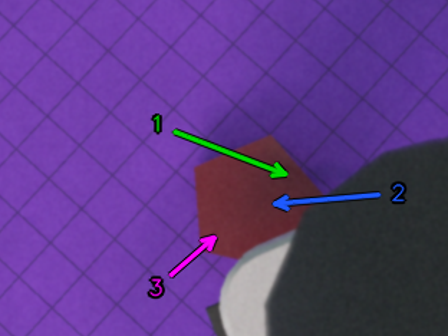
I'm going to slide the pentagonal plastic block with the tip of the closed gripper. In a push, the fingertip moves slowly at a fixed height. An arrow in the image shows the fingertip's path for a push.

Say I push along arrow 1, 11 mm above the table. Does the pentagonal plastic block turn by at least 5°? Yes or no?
Yes
